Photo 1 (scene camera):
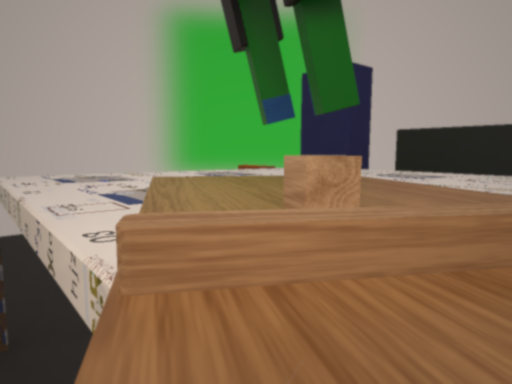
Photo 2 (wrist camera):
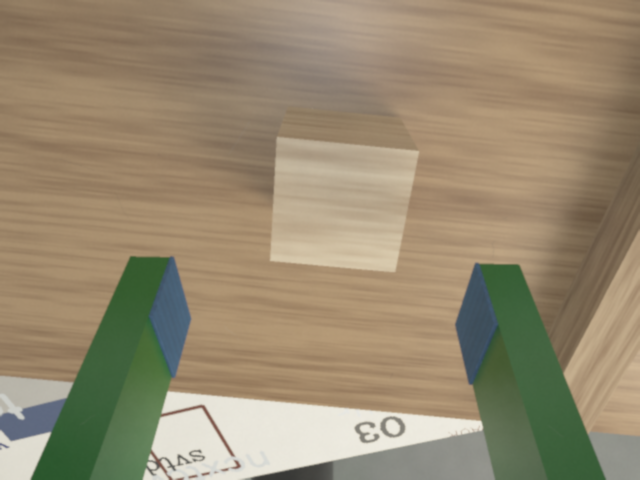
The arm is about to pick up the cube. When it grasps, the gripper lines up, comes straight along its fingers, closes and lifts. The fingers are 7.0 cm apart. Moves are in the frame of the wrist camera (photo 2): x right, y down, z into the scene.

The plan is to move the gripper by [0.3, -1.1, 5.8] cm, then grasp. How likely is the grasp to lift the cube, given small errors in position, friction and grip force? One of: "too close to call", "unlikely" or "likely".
too close to call
